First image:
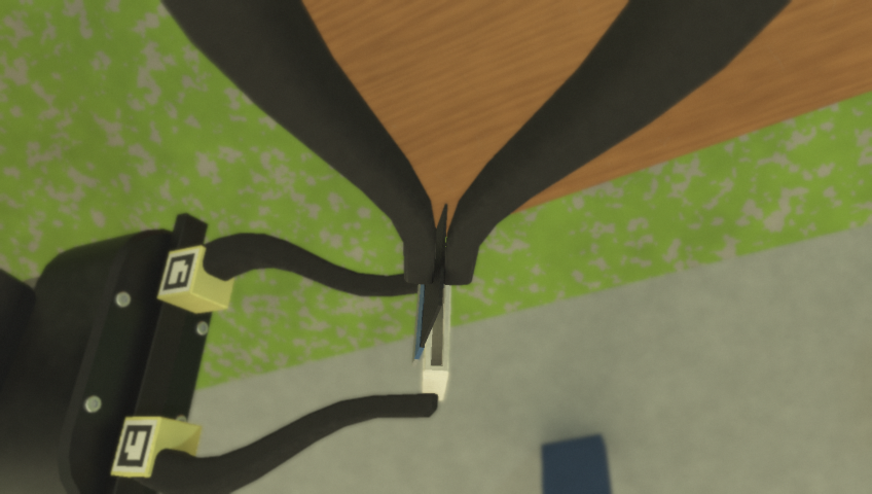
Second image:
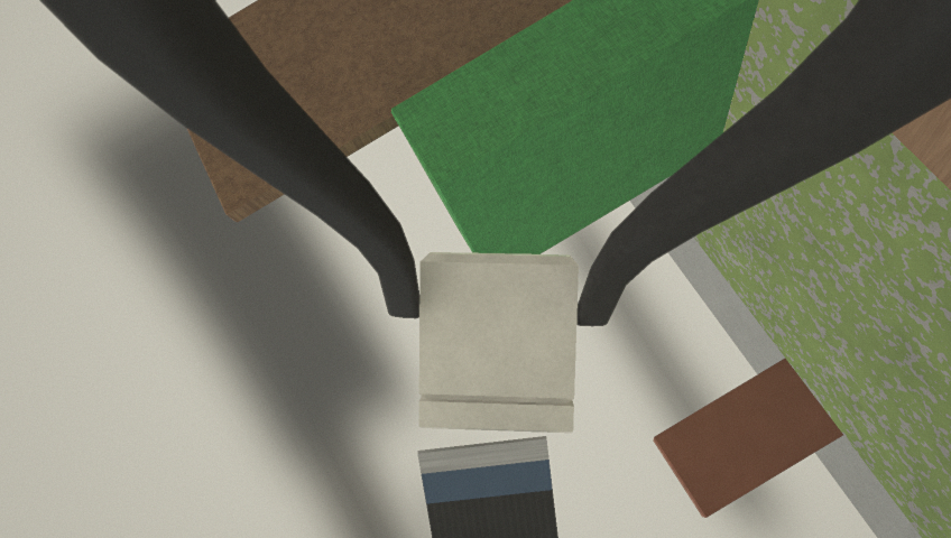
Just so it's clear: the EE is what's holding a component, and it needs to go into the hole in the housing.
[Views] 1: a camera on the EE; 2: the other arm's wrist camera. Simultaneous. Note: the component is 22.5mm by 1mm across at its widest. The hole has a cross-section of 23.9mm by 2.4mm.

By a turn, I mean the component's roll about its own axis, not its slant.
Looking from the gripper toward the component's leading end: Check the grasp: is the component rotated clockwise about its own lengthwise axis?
Yes
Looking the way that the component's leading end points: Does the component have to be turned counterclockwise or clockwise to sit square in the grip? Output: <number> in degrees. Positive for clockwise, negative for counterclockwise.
-2
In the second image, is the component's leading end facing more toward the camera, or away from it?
Toward
